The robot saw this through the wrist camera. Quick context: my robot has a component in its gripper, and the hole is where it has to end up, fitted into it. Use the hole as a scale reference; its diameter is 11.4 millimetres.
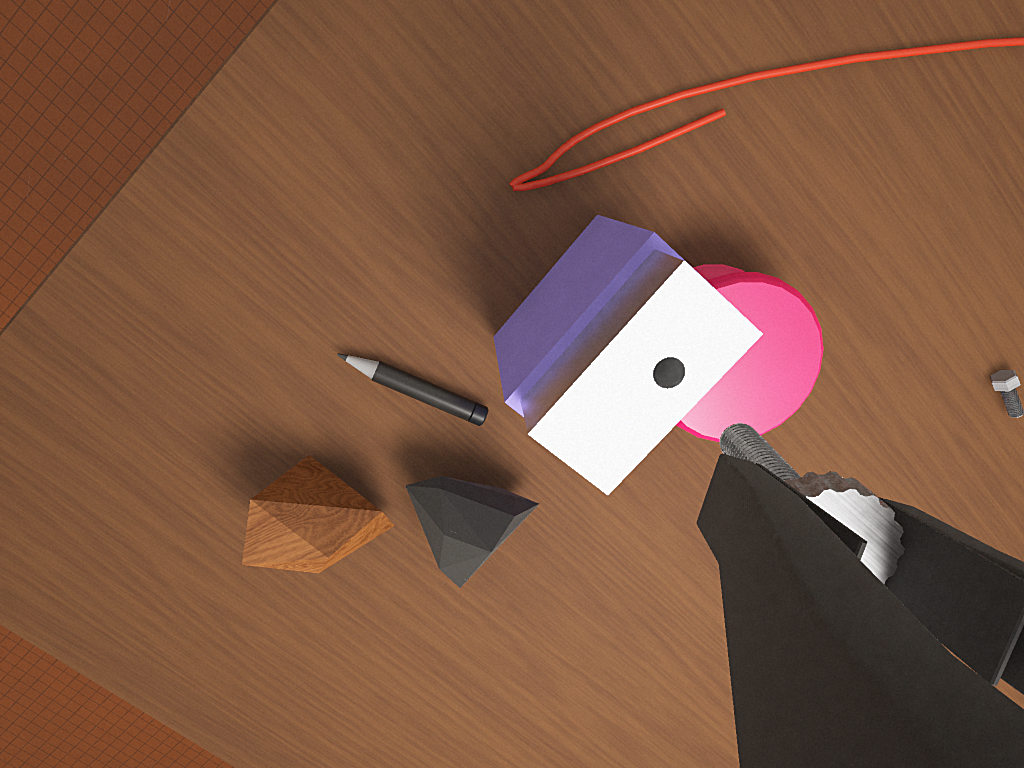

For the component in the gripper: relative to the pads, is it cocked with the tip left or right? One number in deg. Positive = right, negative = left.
0
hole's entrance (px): (669, 372)
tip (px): (738, 440)
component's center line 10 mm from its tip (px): (751, 455)
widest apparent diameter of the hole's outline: 34 px
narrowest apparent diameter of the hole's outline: 30 px
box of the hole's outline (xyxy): [652, 356, 685, 388]
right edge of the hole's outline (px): (685, 372)
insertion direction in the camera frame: [-0.07, -0.32, 0.95]
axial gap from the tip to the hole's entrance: 57.5 mm
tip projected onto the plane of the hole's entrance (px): (669, 372)
